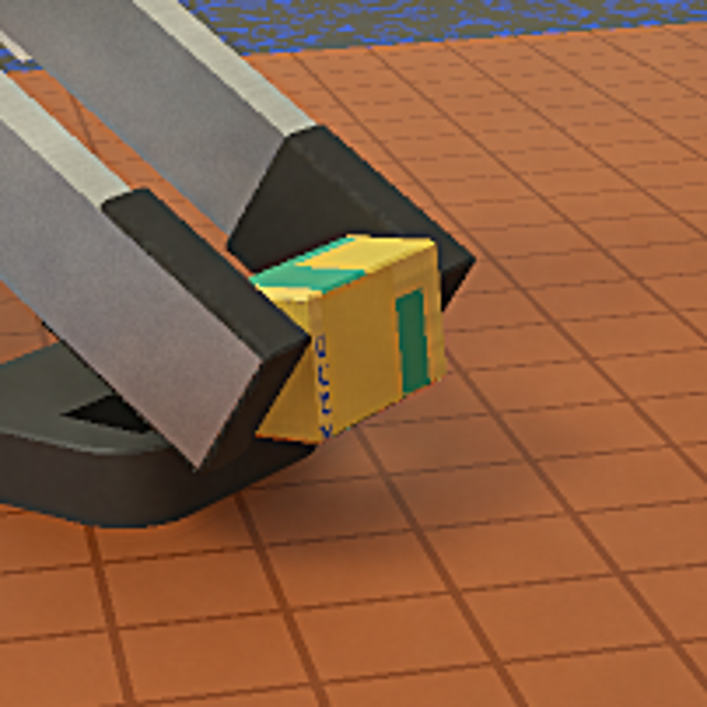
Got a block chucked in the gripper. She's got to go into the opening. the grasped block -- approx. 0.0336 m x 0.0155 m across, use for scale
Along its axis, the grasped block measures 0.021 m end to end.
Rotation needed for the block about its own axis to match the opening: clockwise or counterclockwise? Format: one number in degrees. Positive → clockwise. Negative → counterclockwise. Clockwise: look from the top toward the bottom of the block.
+2.8
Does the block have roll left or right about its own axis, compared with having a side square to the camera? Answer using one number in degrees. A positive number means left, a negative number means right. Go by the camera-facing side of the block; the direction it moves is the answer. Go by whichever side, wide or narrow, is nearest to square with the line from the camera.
+34.9
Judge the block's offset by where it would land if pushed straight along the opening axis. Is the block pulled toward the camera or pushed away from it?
pulled
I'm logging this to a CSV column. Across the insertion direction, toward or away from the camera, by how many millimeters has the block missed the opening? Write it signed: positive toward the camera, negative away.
23
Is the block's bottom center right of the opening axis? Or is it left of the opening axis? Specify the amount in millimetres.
Right, 25 mm
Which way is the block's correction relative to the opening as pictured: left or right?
Left
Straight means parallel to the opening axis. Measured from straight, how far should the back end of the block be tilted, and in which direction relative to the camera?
2.5°, toward the camera
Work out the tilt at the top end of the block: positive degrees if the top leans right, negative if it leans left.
-2.9°
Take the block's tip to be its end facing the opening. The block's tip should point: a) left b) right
a
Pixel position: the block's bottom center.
(341, 405)
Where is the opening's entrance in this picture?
(174, 392)
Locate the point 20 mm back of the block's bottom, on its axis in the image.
(328, 271)
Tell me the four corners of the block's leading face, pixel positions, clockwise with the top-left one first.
(235, 434), (360, 370), (441, 378), (320, 443)
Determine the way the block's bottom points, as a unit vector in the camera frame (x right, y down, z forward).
[0.09, 0.96, 0.25]
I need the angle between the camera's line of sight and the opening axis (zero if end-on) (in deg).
71.6°
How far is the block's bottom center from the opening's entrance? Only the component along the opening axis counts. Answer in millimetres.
5 mm
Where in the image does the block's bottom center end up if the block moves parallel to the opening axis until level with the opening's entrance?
(342, 435)
